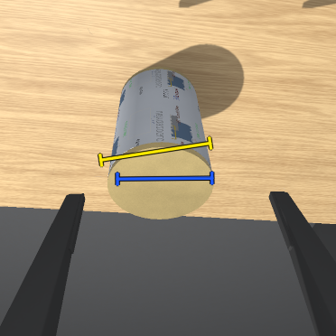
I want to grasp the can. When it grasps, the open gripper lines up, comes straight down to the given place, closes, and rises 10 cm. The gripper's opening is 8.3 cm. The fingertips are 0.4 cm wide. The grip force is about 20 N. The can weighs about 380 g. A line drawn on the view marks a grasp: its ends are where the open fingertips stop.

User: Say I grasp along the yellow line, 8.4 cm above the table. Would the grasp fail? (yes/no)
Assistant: no
